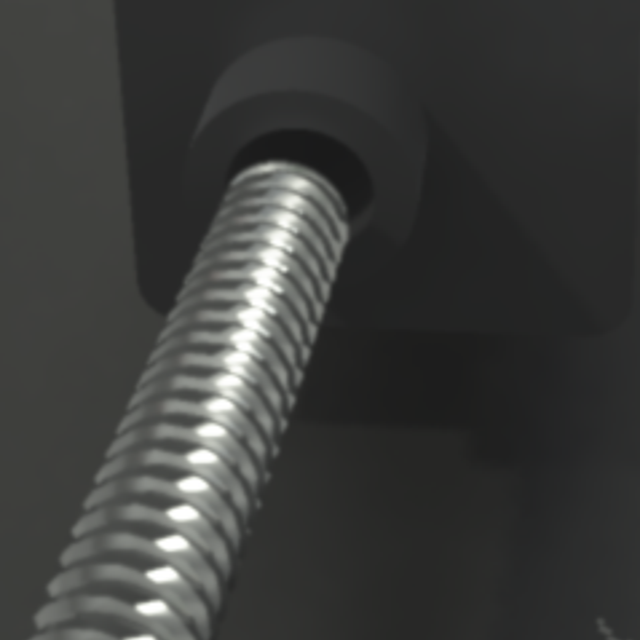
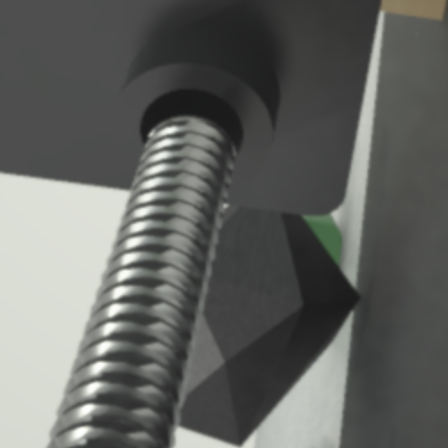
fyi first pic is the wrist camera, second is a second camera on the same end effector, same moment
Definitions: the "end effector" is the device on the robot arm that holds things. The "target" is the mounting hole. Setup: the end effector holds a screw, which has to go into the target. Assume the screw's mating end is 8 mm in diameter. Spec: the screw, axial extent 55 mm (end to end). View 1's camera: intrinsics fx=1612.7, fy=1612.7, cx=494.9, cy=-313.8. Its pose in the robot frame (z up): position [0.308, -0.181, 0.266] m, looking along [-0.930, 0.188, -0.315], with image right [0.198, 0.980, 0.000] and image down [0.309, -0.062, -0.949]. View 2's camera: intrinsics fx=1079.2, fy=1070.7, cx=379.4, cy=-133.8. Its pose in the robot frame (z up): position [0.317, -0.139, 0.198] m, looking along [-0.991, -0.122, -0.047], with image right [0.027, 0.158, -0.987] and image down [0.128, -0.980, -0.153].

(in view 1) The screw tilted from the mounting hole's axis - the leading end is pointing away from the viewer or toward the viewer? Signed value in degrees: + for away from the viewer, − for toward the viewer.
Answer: -1
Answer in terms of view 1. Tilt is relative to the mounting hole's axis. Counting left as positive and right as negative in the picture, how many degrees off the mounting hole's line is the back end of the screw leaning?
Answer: 4°
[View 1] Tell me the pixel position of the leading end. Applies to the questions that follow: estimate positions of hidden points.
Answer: [286, 213]
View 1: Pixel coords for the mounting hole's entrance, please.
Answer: [299, 193]
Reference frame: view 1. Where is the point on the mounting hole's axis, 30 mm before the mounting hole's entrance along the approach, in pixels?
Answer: [181, 615]
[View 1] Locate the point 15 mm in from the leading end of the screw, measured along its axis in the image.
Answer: [216, 395]
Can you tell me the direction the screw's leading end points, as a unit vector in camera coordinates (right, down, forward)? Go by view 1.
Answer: [0.12, -0.32, 0.94]
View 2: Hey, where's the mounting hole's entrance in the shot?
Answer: [191, 132]
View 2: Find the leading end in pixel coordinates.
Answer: [191, 148]
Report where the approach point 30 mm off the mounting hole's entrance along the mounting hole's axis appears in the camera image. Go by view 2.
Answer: [108, 415]
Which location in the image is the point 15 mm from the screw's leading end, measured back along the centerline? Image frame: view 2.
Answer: [155, 280]
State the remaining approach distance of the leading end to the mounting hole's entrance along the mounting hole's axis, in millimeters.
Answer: 1.6 mm
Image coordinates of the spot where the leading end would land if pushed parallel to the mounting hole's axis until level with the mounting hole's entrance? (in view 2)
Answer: [194, 137]
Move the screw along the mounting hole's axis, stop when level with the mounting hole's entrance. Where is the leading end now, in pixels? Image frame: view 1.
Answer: [291, 197]
